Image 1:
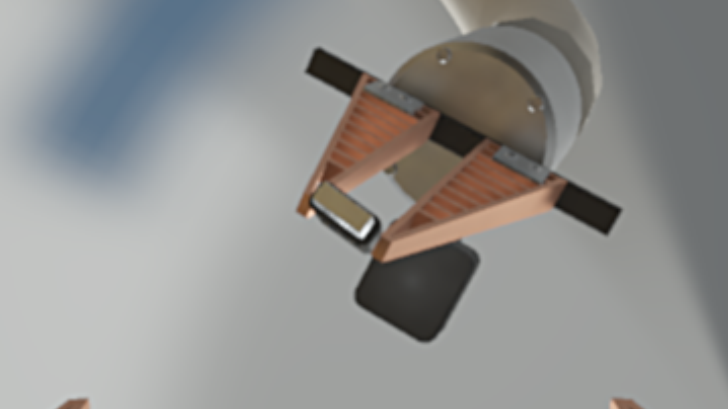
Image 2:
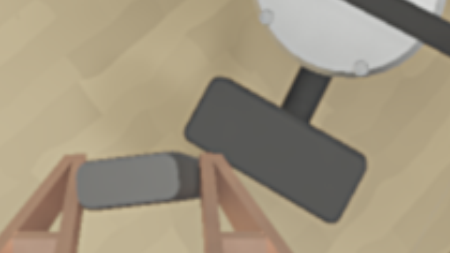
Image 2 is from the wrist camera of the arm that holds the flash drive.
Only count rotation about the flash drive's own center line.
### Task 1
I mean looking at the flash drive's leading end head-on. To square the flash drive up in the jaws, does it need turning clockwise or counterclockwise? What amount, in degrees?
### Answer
counterclockwise, 6°
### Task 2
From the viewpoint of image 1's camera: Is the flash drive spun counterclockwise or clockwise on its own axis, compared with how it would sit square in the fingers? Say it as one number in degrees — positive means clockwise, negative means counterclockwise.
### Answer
6
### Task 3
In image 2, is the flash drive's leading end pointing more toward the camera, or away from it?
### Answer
away
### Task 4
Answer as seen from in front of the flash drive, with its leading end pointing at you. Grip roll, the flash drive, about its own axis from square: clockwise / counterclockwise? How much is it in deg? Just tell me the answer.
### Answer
clockwise, 6°
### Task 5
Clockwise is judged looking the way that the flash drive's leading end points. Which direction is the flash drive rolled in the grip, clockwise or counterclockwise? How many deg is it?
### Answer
counterclockwise, 6°
